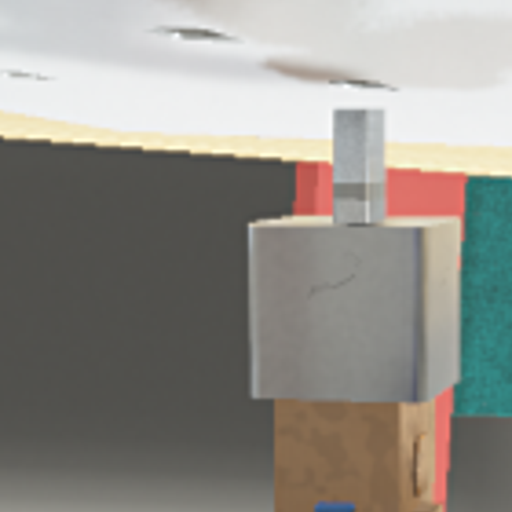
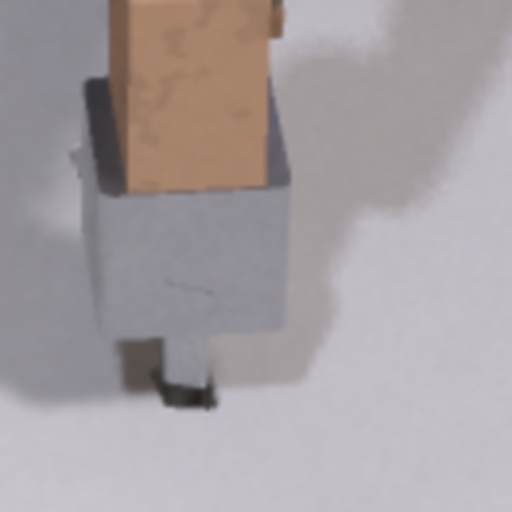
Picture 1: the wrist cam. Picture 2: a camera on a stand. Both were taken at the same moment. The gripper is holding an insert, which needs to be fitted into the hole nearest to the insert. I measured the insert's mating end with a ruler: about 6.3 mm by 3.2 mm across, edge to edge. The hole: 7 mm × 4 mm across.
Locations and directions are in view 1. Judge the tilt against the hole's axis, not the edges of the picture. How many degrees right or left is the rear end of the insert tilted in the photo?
3° right.
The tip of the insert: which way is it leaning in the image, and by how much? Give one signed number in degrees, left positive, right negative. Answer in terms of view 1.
3°
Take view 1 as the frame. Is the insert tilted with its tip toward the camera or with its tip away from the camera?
It's tilted 3° with its tip toward the camera.
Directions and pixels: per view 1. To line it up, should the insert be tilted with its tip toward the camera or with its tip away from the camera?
Tilt it 3° with its tip away from the camera.
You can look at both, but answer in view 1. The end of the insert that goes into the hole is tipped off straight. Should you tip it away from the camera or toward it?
away
